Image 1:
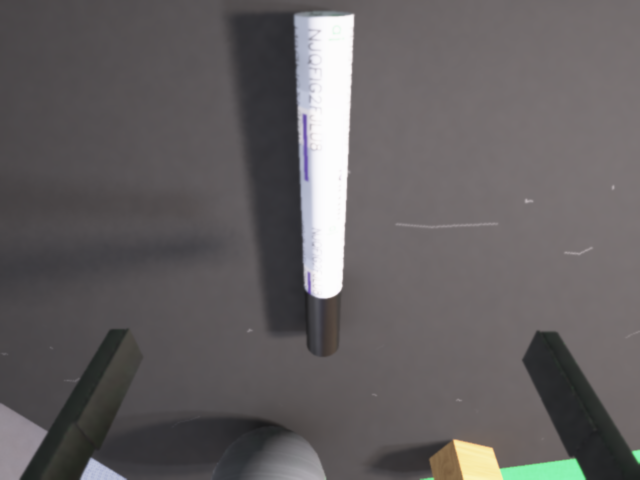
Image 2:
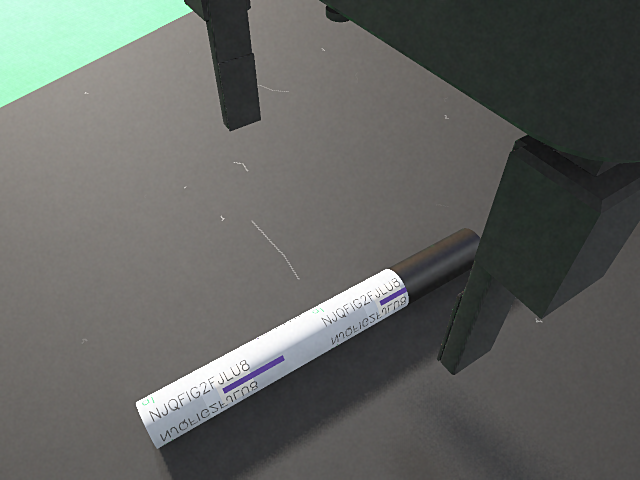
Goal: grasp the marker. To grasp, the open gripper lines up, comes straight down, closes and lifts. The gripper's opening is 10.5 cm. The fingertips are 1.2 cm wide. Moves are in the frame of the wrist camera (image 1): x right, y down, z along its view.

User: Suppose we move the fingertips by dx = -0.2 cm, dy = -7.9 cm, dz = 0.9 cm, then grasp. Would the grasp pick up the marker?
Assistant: Yes

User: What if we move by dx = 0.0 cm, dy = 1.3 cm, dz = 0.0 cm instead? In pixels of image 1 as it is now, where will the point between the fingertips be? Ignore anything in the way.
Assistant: [330, 393]

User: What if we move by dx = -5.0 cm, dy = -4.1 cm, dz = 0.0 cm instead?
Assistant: [145, 191]

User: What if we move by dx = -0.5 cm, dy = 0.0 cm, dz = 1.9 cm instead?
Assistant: [313, 327]

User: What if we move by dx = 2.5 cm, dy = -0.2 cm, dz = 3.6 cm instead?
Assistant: [395, 311]

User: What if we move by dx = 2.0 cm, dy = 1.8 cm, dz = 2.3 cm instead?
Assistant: [389, 377]
